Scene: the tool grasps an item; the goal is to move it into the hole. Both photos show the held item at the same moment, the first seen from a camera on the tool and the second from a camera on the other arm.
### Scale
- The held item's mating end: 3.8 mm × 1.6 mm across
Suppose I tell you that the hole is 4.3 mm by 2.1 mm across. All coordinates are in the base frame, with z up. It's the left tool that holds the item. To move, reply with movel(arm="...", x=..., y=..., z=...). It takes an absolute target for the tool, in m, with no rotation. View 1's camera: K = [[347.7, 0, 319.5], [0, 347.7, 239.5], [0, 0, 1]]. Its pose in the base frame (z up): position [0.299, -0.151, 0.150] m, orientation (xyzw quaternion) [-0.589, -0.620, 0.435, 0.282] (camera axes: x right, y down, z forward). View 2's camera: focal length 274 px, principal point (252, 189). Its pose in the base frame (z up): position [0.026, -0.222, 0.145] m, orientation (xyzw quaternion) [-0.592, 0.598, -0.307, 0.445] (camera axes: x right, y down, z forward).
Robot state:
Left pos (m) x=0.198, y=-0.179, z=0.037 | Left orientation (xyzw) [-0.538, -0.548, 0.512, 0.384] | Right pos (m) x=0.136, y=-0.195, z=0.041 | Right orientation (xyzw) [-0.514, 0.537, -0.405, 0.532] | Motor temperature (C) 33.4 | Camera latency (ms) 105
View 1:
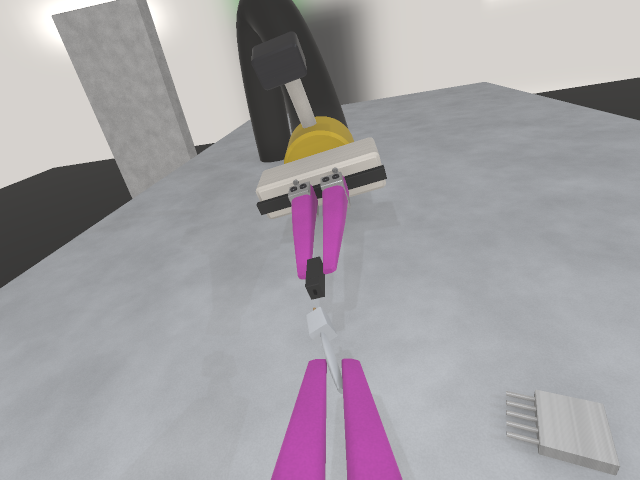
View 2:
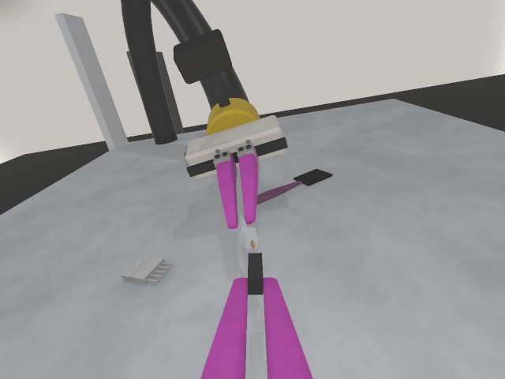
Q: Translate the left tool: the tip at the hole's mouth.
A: movel(arm="left", x=0.184, y=-0.181, z=0.038)
